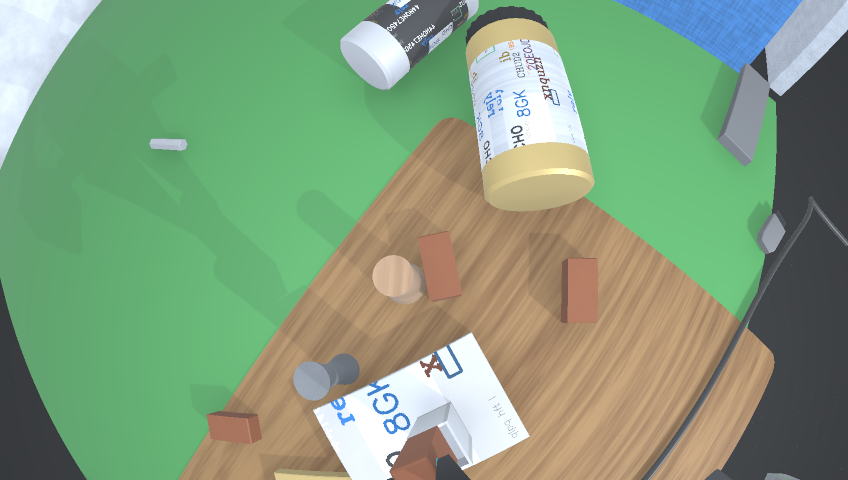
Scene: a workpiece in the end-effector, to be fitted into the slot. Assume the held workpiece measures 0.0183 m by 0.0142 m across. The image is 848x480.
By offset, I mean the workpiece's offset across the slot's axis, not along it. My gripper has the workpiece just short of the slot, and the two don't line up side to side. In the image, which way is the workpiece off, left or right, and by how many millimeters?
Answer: Left, 3 mm

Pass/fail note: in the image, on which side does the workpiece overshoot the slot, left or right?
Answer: Left

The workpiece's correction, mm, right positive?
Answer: 3 mm

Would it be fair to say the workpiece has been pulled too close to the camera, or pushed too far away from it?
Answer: pulled

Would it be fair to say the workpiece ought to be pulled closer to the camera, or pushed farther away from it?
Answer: pushed
